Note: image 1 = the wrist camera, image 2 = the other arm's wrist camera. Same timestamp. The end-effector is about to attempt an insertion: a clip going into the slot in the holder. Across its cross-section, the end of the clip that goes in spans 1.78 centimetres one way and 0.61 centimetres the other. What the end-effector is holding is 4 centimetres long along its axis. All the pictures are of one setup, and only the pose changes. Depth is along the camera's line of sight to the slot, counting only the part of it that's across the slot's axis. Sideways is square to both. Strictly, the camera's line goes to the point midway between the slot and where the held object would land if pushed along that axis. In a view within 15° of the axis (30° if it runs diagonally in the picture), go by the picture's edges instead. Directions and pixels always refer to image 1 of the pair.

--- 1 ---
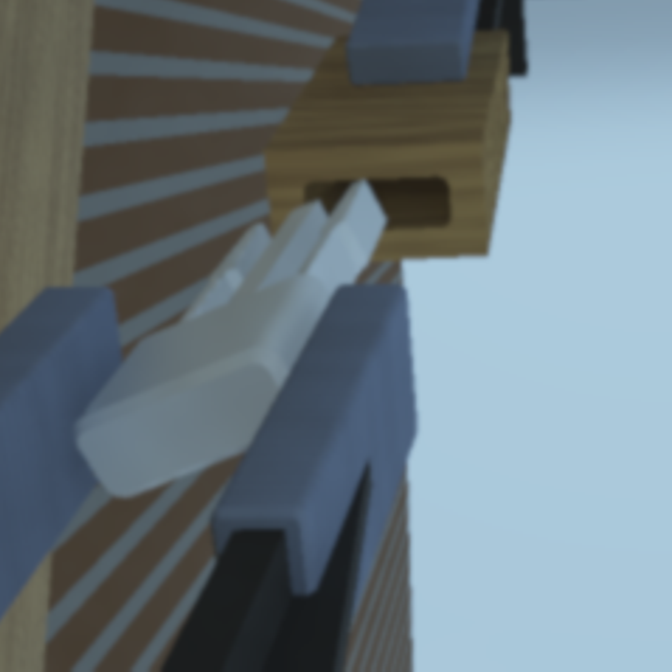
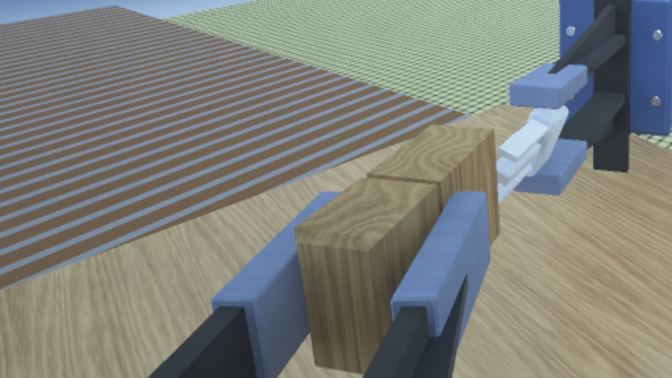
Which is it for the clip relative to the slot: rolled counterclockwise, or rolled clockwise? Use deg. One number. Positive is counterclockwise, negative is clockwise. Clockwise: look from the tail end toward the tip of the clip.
23
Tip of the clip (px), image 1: (318, 224)
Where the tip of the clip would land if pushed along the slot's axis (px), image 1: (337, 183)

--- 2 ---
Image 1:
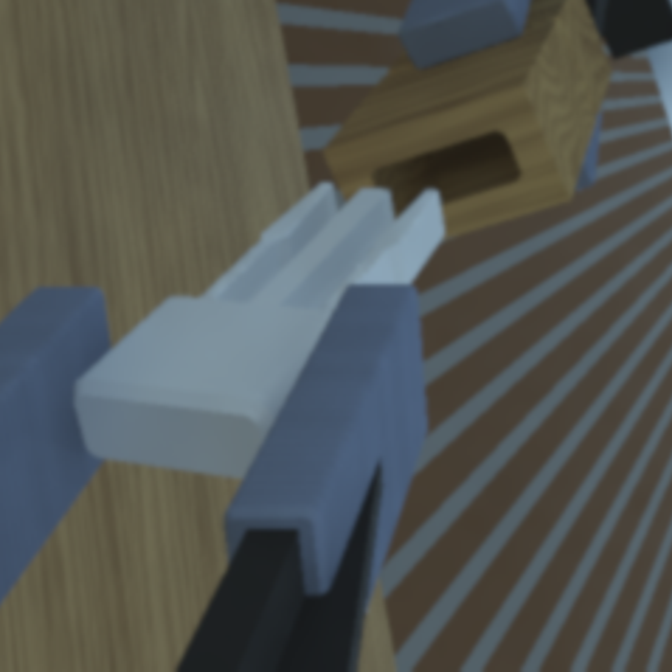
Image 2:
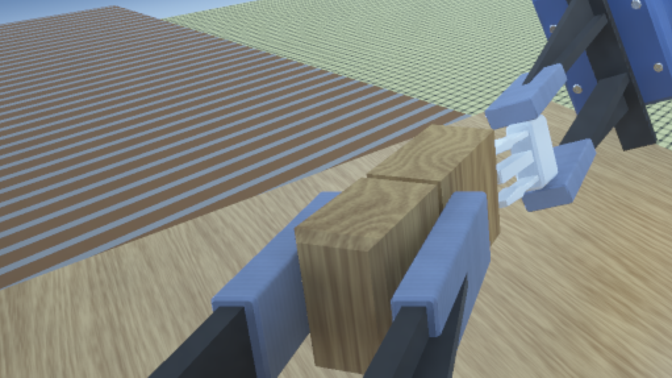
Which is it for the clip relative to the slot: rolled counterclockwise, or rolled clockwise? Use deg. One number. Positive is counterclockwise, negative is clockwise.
-16
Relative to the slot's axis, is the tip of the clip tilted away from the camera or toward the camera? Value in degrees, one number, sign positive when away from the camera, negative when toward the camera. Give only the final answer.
-9
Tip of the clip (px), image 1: (382, 208)
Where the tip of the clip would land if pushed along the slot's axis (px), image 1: (404, 173)

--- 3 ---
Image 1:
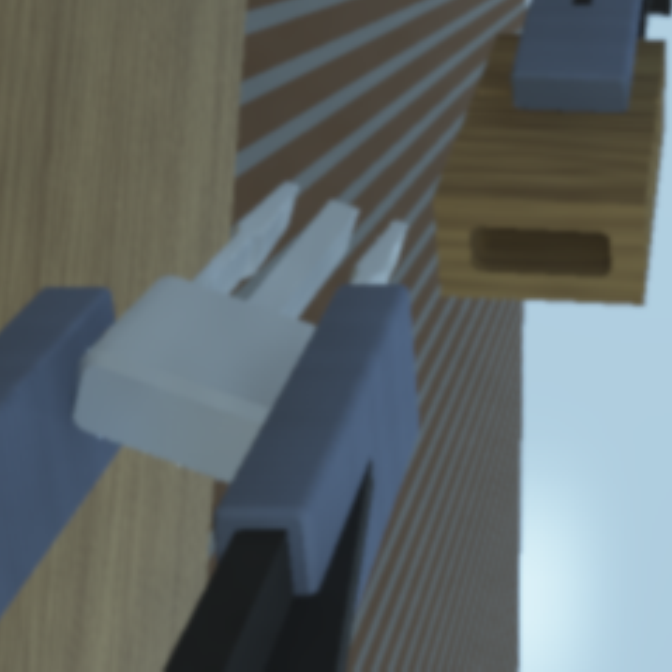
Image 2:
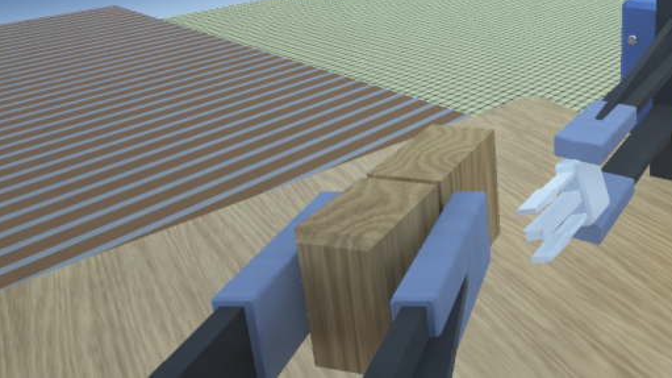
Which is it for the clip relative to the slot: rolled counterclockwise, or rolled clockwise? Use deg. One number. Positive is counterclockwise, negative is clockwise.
-17
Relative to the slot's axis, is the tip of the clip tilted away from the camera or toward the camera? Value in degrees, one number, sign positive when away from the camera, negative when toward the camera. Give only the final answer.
8
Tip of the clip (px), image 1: (340, 223)
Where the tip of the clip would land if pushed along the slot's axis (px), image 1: (368, 167)

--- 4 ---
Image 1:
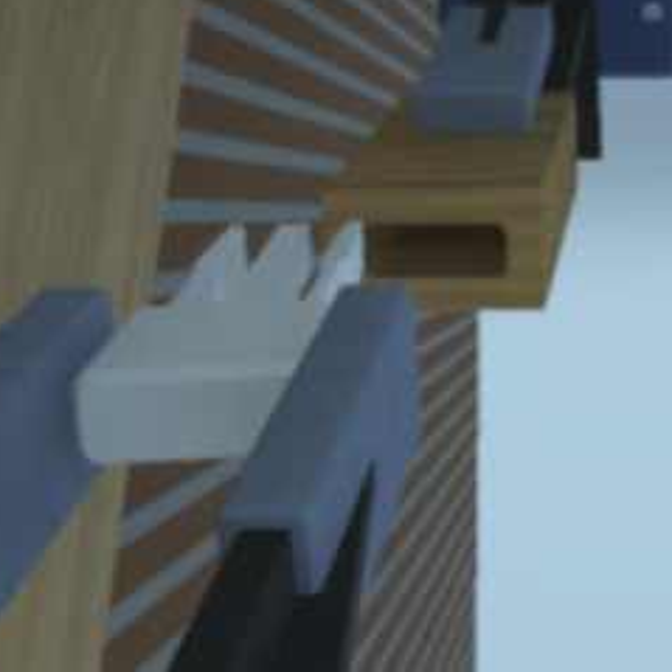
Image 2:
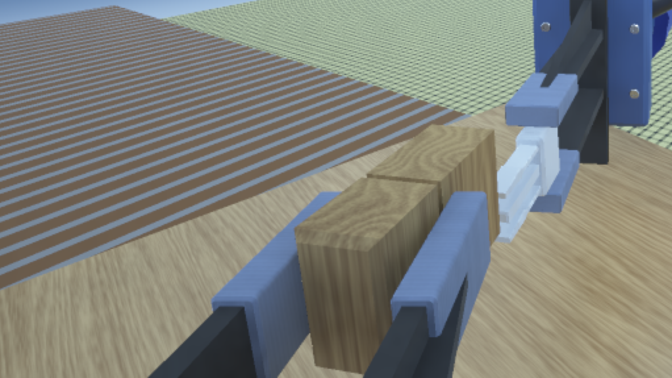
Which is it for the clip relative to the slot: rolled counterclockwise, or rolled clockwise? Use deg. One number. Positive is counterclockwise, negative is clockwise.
0
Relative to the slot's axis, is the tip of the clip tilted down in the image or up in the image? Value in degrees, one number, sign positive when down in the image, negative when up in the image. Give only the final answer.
1
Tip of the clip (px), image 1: (296, 246)
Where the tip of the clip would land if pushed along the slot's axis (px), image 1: (316, 222)

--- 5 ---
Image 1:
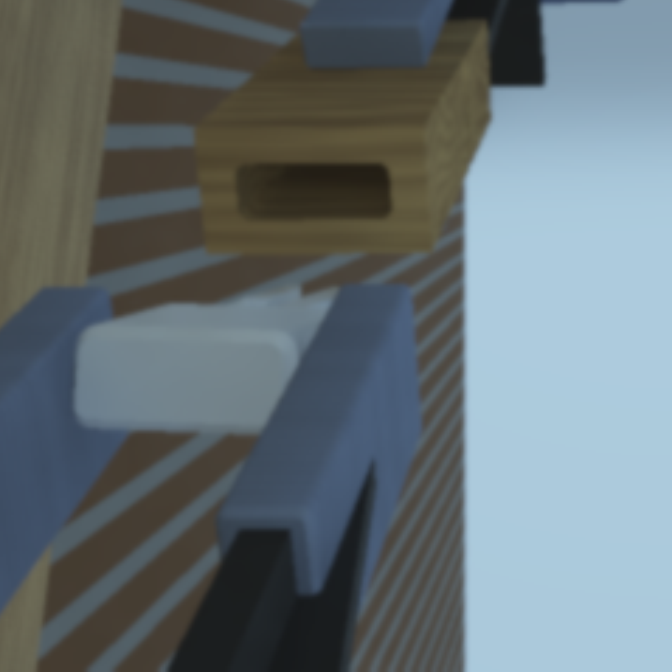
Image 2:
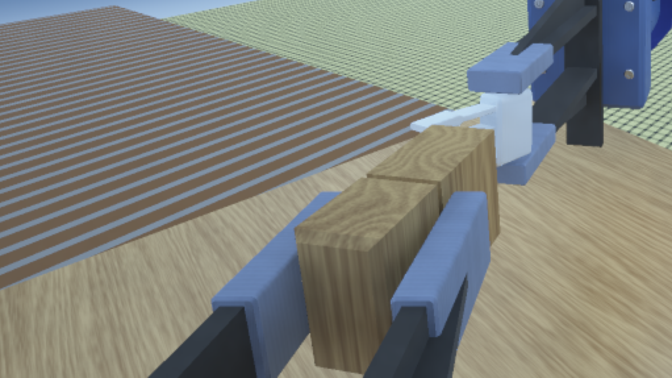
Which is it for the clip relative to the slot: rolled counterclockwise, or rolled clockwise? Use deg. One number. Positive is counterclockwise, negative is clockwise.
0
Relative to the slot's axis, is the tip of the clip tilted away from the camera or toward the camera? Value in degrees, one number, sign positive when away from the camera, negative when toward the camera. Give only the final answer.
15
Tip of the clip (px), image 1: (347, 312)
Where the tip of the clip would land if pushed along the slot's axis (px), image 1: (354, 299)
